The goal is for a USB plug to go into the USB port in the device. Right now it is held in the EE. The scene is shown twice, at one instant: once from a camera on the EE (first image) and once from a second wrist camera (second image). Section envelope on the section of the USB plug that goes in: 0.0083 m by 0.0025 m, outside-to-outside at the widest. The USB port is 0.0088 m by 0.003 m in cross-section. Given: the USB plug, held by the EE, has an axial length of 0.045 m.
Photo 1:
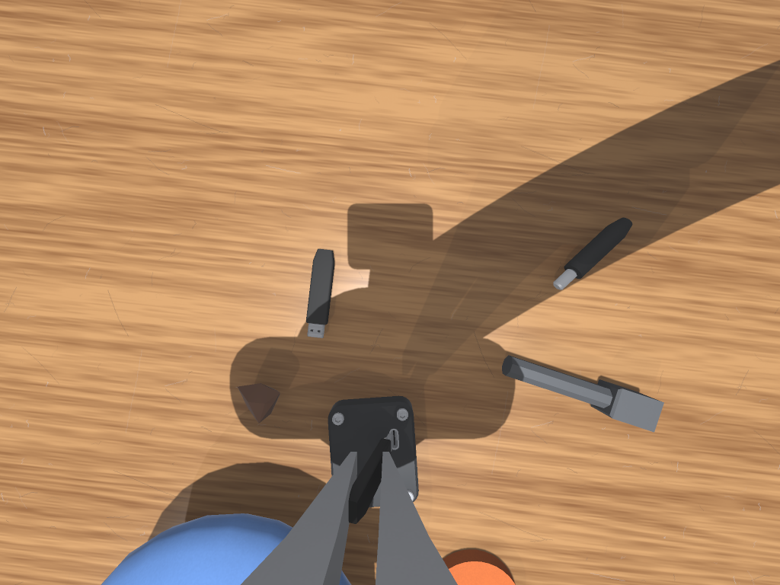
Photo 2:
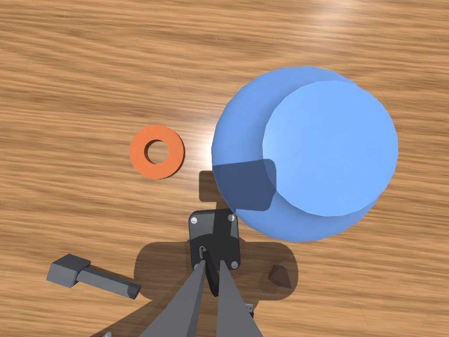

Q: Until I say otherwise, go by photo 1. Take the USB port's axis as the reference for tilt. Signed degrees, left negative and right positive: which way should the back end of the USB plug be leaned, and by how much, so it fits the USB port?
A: +16°
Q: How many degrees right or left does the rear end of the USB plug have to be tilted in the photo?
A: 16° right.
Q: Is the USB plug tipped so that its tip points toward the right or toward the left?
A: Its tip points toward the right.
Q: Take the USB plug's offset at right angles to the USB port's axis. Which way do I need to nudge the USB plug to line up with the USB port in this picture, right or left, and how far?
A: Right, 2 mm
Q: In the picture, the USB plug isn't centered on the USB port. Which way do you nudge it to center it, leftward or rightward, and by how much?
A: Rightward, 2 mm
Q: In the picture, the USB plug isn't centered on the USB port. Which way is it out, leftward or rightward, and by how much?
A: Leftward, 2 mm
